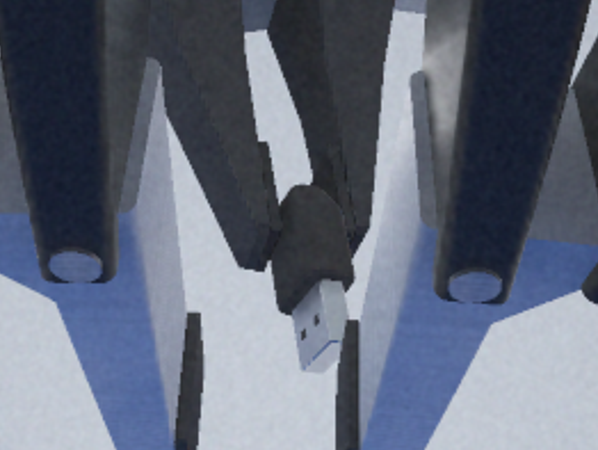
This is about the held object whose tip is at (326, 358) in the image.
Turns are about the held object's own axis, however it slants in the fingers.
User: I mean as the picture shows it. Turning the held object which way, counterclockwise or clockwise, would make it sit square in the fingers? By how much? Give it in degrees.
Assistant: Counterclockwise, 9°
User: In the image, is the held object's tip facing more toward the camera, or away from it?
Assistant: Toward
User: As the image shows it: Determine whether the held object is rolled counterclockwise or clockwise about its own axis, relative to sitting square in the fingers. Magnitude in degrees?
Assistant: Clockwise, 9°
